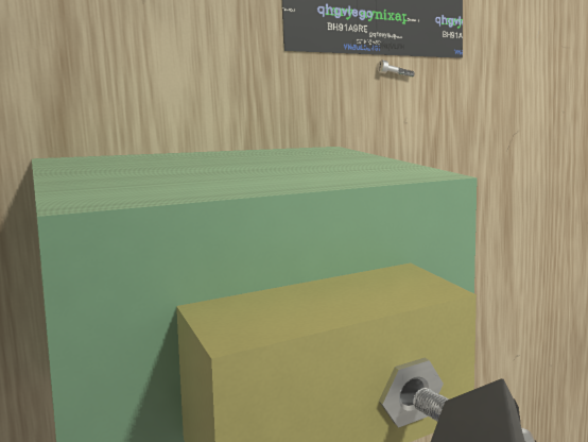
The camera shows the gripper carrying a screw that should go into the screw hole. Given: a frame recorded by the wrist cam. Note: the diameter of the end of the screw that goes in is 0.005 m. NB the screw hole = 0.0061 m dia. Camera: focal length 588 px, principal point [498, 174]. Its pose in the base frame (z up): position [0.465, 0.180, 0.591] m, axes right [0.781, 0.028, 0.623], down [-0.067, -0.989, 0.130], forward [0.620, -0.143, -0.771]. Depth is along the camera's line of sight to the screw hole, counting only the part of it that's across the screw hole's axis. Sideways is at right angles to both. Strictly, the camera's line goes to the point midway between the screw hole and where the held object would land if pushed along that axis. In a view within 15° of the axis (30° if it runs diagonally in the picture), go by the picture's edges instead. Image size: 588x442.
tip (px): [422, 398]
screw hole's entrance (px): [414, 393]
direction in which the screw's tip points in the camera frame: [-0.61, 0.02, 0.79]
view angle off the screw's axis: 35 degrees
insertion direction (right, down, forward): [-0.62, -0.13, 0.77]
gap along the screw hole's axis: 4 mm
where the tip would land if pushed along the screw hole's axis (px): [414, 392]
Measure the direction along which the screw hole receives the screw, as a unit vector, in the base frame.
[0.00, 0.00, -1.00]
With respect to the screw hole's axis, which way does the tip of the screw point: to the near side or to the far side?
far side
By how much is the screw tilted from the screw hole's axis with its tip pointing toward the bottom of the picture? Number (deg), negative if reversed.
5
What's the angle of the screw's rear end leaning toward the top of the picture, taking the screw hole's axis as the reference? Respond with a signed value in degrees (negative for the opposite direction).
5
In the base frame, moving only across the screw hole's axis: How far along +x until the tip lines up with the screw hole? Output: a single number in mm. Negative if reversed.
0
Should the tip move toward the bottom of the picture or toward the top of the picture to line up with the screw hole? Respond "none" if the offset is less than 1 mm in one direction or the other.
none
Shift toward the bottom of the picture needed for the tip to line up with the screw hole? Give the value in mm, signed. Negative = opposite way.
0
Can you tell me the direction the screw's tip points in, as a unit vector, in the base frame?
[0.01, -0.15, -0.99]
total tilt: 9 degrees
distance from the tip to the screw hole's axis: 0 mm
